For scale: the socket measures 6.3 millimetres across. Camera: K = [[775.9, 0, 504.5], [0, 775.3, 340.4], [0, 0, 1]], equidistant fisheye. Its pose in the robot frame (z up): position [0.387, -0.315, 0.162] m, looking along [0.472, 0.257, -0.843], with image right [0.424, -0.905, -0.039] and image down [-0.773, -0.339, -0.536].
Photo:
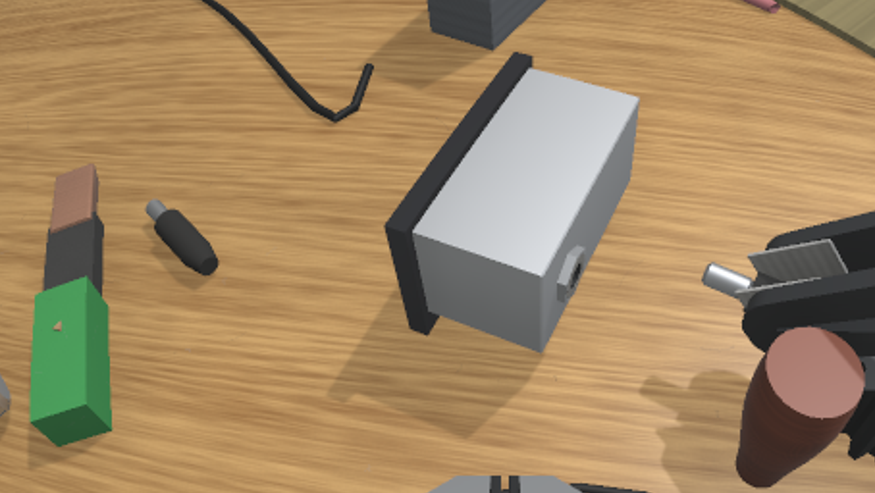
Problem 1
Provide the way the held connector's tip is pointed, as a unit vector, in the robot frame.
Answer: [0.07, 1.00, 0.00]
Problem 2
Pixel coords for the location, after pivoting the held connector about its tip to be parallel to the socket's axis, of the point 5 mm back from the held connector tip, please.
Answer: [726, 279]
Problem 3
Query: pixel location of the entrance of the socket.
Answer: [575, 275]
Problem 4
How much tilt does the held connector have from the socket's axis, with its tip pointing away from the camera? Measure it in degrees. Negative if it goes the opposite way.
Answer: +2
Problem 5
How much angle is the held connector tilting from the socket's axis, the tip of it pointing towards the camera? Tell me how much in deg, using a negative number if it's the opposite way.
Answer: -2
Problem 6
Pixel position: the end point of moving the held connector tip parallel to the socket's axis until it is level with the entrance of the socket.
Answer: [591, 233]
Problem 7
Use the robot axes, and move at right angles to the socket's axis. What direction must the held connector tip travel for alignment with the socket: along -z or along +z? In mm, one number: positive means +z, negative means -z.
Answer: -5
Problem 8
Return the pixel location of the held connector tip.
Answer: [704, 272]
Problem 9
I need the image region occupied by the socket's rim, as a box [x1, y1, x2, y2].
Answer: [570, 262, 581, 288]
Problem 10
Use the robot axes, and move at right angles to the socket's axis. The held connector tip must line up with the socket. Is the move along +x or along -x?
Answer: -x
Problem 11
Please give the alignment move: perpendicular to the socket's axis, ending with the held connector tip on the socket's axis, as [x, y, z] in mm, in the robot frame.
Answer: [-9.3, 0.0, -4.7]
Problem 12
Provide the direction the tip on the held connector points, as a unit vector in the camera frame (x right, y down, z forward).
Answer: [-0.87, -0.39, 0.28]
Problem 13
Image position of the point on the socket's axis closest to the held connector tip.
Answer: [689, 315]
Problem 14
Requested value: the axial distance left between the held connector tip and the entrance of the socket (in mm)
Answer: 27 mm
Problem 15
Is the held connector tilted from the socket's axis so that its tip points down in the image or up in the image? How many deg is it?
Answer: up, 3°
